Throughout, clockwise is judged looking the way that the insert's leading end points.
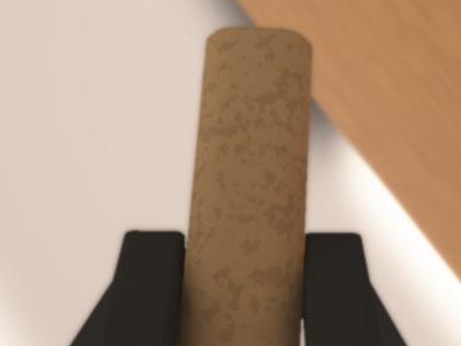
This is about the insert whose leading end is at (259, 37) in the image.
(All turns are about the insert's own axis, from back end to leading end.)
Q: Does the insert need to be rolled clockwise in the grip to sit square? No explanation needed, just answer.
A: yes
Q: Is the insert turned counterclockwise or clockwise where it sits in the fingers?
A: counterclockwise
